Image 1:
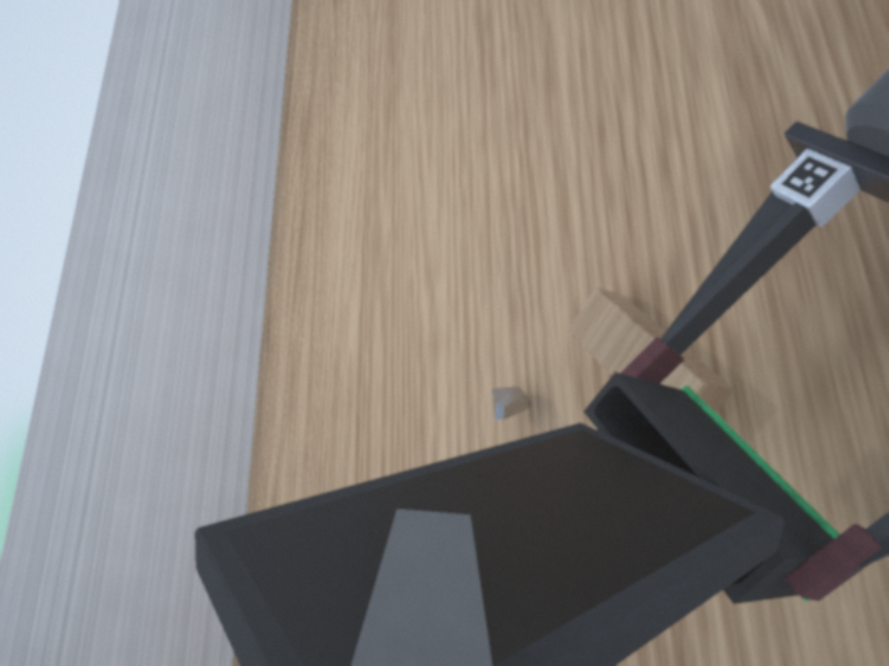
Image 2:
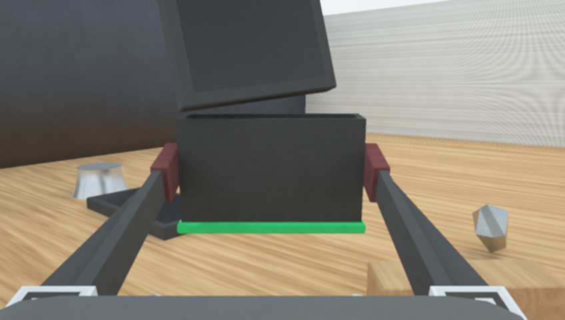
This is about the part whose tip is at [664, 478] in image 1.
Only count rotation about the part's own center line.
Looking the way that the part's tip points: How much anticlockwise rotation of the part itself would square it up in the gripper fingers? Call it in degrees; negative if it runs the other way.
0
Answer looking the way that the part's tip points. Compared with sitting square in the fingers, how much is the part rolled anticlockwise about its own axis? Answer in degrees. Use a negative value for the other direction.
0
